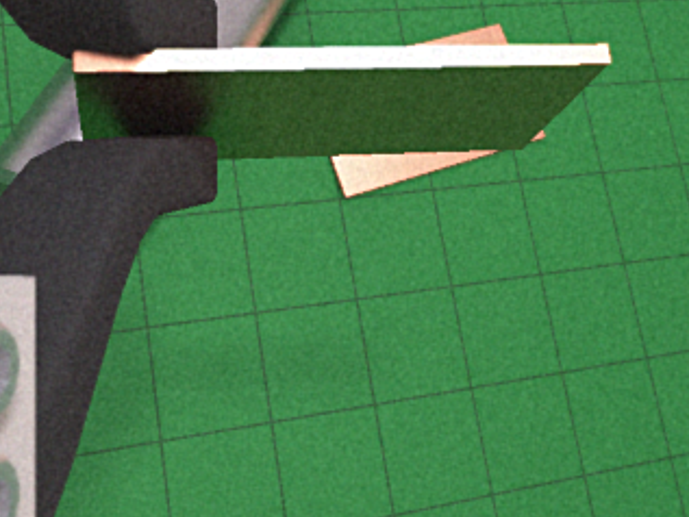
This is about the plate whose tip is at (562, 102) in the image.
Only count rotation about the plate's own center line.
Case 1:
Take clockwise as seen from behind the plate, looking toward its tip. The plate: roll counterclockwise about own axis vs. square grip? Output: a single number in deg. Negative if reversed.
+20
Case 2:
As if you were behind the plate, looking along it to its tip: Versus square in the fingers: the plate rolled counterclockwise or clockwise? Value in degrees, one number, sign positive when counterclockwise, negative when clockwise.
+20
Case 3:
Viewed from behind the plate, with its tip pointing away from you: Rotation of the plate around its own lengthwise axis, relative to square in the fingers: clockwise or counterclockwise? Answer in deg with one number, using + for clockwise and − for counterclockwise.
-20
